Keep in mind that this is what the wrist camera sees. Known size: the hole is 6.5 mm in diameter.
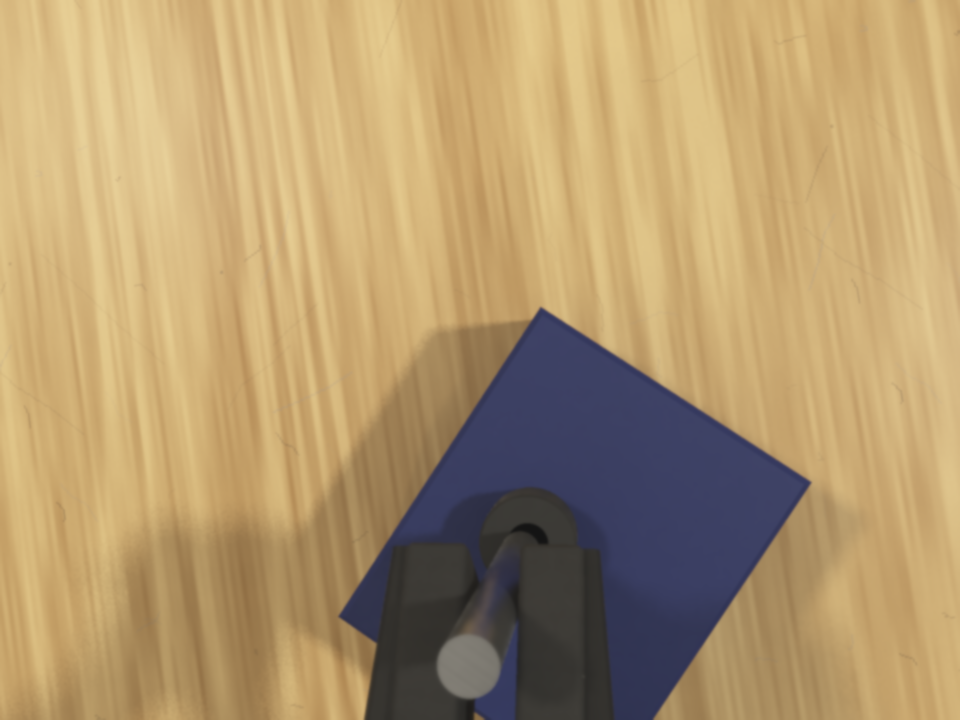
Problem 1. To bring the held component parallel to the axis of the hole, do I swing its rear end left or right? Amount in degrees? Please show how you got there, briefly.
Tip at [520, 550]
50 mm back along its center line: [479, 642]
If it were straight, that would be at [487, 641]
The difference has a component of 8.7 px left
At about 9.97 px/mm, that's 8.7 / 9.97 = 0.9 mm
Its rear end leans asin(0.9 / 50) = 1° that way, so its tip points right
Final answer: Right, 1°
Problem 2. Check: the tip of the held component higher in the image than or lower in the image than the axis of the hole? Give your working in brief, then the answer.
Tip at [520, 550], hole at [527, 543]
Gap along the axis ≈ 1.7 mm
Pushed straight in, it lands at [521, 548]
Its miss has a component of 4.7 px down in the image
Scale that way ≈ 6.51 px/mm
Offset = 4.7 / 6.51 = 0.7 mm
Final answer: Lower
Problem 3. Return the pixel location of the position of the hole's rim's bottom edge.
[527, 565]
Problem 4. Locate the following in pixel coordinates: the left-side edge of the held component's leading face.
[501, 550]
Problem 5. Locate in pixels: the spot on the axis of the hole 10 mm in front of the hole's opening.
[523, 556]
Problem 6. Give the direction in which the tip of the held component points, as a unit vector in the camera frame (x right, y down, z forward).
[0.11, 0.02, 0.99]
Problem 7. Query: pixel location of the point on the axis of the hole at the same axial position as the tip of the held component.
[527, 545]
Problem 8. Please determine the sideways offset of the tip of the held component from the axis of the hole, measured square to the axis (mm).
1.2 mm
